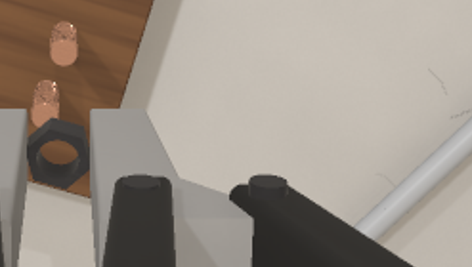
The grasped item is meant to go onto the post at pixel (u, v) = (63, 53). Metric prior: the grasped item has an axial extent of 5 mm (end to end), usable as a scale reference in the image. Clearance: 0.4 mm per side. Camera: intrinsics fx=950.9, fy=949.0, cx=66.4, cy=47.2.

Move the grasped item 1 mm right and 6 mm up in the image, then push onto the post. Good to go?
No. Tilt the grasped item's tail end 3° right and 7° up in the image, pivoting on its leading end. Then make that move, and push it straight on.
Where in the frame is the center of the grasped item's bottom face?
(59, 146)
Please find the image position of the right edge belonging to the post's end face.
(77, 53)
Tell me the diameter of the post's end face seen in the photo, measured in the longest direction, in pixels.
27
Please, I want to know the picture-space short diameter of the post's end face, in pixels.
27
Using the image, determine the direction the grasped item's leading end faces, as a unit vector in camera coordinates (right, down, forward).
[0.06, -0.34, 0.94]
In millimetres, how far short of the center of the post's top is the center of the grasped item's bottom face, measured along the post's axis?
Can't tell exactly from nearly end-on: roughly 31 to 52 mm. A look from the side would settle it.
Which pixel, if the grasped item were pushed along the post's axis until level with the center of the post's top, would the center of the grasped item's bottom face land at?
(61, 79)
